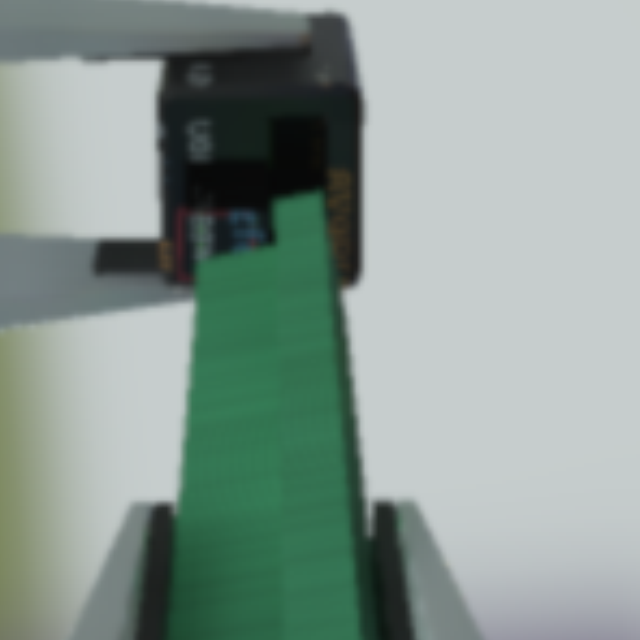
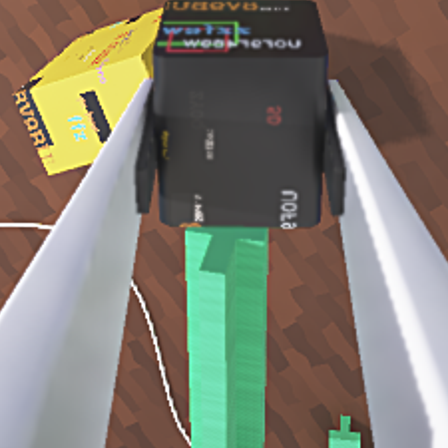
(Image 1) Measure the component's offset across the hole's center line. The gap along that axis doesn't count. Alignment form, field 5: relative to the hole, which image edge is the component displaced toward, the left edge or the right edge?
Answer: Right edge
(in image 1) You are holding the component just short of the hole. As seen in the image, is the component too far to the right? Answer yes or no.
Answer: Yes
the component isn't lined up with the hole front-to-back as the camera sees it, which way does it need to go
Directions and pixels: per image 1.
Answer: forward, toward the camera
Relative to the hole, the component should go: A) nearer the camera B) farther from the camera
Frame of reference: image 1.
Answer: A
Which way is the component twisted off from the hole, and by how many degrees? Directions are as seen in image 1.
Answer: Counterclockwise, 11°
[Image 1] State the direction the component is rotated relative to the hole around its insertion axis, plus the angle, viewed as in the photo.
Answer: counterclockwise, 11°
